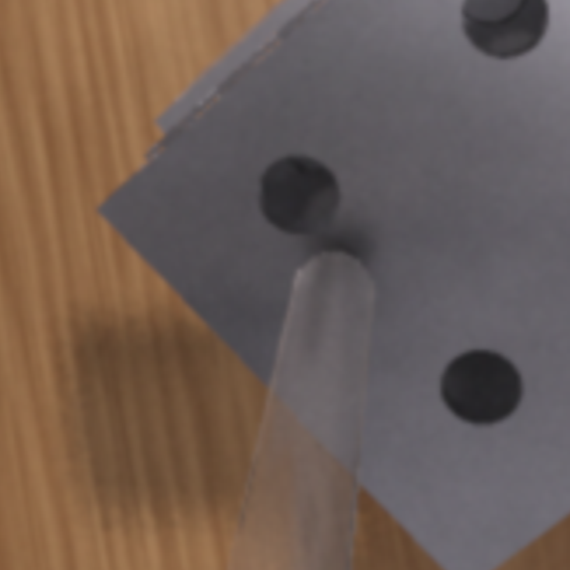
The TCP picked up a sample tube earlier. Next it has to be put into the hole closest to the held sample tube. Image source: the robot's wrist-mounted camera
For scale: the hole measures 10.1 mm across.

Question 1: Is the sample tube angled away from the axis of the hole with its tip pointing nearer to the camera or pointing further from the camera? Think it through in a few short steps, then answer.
Tip at (334, 284)
30 mm back along its center line: (299, 506)
If it were straight, that would be at (299, 471)
The difference has a component of 35.1 px further from the camera
At about 11.0 px/mm, that's 35.1 / 11.0 = 3.2 mm
Its tail end leans asin(3.2 / 30) = 6° that way, so its tip points nearer to the camera
=> Nearer
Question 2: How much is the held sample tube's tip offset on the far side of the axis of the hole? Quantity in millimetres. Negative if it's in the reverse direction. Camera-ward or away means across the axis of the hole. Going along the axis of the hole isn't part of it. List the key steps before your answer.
Tip at (334, 284), hole at (298, 195)
Gap along the axis ≈ 4.3 mm
Pushed straight in, it lands at (338, 266)
Its miss has a component of 58.6 px further from the camera
Scale that way ≈ 7.83 px/mm
Offset = 58.6 / 7.83 = 7.5 mm
=> 7.5
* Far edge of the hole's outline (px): (289, 233)
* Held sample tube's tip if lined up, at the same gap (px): (293, 210)
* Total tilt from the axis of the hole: 6°
